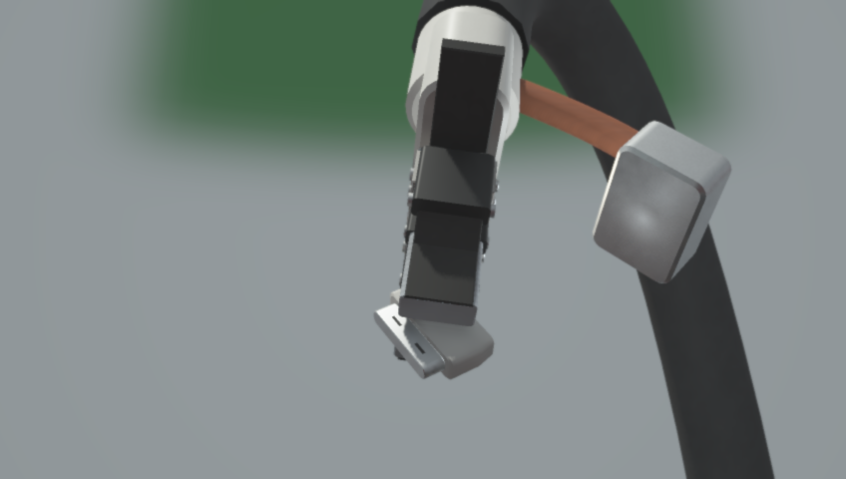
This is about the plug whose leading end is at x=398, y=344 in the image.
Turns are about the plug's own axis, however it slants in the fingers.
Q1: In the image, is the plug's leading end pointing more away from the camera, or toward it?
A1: toward

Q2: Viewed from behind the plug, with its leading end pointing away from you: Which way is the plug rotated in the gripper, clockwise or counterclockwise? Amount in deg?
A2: 6 deg clockwise

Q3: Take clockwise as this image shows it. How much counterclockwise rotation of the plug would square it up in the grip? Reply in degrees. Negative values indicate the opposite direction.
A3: -6
